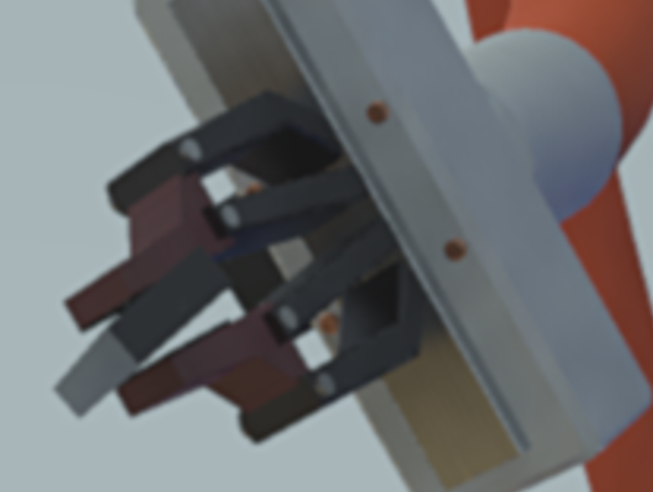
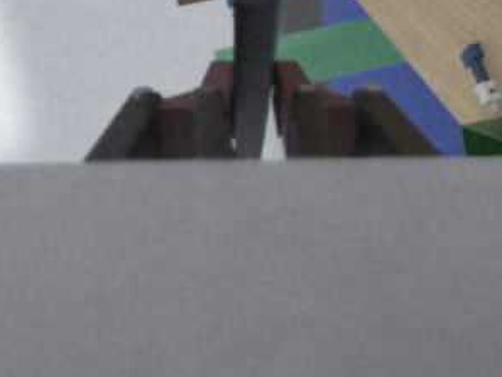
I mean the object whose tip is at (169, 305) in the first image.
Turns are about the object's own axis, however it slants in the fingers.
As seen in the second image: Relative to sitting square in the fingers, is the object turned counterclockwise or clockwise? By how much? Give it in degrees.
clockwise, 11°

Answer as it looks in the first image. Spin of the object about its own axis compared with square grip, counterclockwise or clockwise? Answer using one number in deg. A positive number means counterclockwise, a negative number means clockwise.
+11

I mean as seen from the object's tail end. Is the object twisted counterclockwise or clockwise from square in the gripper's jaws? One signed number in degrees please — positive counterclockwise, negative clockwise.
-11

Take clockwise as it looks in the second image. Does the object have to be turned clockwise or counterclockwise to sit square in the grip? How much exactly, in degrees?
counterclockwise, 11°
